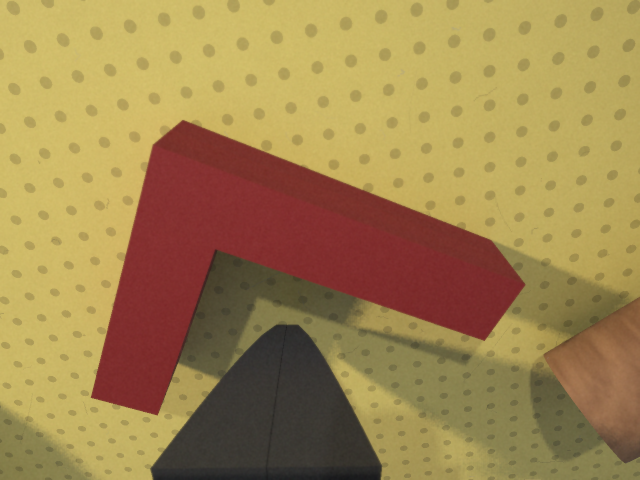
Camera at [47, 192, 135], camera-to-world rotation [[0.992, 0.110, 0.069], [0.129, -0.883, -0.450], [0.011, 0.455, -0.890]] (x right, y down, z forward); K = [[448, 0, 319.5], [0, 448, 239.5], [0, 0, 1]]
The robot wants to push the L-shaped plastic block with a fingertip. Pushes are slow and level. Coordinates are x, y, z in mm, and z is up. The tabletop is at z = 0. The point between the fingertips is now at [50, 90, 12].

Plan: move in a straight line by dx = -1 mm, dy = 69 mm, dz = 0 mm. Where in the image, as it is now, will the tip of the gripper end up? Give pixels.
[308, 144]

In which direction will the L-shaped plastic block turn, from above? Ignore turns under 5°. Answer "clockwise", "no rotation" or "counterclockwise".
counterclockwise
